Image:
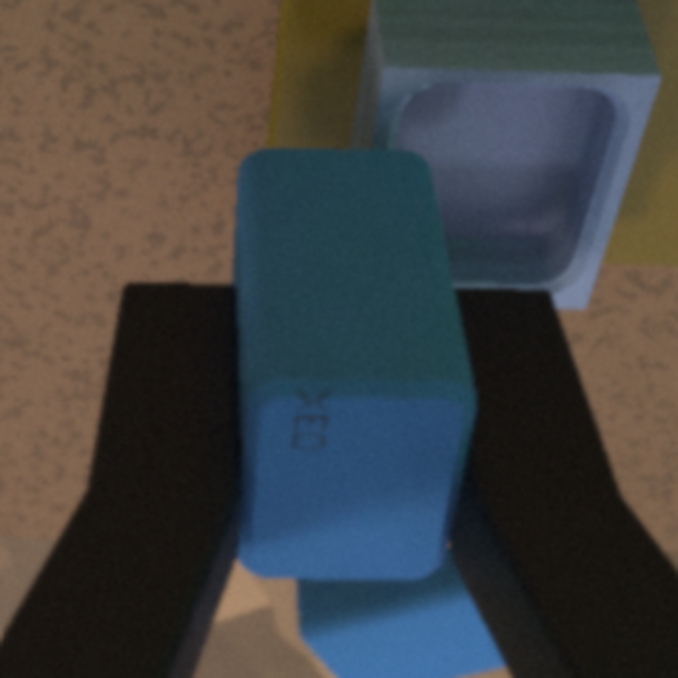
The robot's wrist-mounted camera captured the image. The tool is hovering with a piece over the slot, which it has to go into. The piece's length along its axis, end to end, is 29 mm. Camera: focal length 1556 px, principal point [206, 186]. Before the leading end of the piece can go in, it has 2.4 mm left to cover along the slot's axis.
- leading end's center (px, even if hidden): [325, 243]
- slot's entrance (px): [492, 197]
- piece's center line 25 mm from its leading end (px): [348, 454]
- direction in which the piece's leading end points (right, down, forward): [-0.01, -0.63, 0.77]
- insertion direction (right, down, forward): [0.00, -0.70, 0.71]
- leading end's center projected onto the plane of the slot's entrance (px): [323, 224]
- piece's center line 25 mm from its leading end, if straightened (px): [344, 472]

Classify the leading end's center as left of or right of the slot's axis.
left

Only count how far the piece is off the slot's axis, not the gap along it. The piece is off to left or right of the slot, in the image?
Left

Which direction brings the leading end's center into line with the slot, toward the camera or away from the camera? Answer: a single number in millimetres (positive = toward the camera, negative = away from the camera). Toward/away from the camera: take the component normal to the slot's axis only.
0.5

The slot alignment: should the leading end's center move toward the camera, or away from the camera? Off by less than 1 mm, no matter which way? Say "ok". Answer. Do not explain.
ok

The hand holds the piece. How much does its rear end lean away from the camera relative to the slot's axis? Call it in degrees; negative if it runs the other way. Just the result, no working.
-5.0

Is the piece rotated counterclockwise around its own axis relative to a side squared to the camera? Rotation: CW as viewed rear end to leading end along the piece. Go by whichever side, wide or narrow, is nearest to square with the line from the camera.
no

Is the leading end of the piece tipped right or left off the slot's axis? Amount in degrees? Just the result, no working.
left, 1.4 degrees
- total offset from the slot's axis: 15.4 mm
